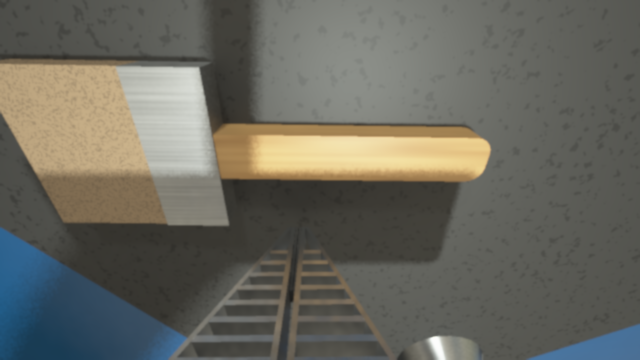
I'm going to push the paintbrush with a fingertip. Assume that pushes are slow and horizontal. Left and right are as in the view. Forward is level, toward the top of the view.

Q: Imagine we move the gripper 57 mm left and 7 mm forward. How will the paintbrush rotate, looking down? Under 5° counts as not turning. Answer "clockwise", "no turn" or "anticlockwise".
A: no turn
